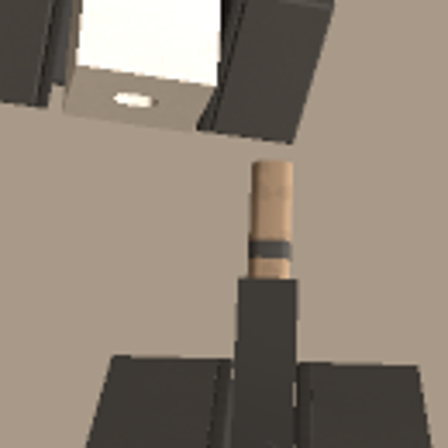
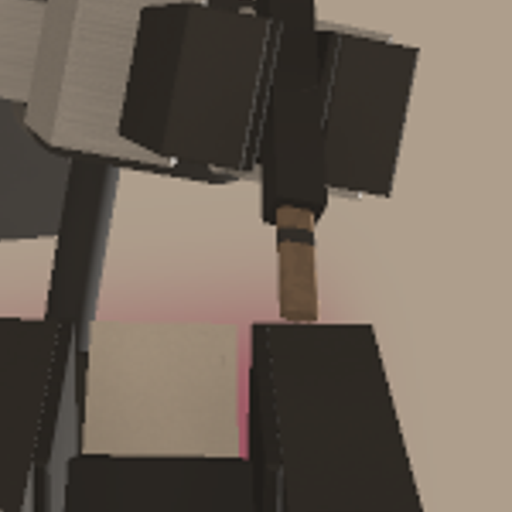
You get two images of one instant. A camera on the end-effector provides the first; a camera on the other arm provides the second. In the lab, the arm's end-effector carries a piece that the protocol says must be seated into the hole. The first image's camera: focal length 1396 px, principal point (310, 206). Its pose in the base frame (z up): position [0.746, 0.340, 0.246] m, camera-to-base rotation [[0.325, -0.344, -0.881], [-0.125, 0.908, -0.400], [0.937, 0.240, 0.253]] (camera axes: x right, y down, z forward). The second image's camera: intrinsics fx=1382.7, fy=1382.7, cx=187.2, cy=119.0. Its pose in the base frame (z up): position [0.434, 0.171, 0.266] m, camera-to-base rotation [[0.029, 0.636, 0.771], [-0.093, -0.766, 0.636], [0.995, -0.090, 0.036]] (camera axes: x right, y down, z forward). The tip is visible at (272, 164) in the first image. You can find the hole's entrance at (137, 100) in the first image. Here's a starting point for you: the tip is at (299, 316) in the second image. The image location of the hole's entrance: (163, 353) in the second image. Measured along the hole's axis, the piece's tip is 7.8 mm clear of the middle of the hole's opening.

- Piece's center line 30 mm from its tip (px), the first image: (264, 393)
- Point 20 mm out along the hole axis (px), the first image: (125, 246)
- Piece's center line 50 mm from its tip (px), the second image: (286, 37)
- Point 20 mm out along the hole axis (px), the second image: (167, 222)
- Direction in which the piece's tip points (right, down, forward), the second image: [-0.01, 0.77, -0.64]
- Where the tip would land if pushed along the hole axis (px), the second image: (301, 369)
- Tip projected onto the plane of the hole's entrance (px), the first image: (274, 109)
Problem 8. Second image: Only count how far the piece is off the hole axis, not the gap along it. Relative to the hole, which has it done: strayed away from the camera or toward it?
away
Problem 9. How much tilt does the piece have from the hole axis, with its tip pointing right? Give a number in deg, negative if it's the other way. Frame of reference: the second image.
0
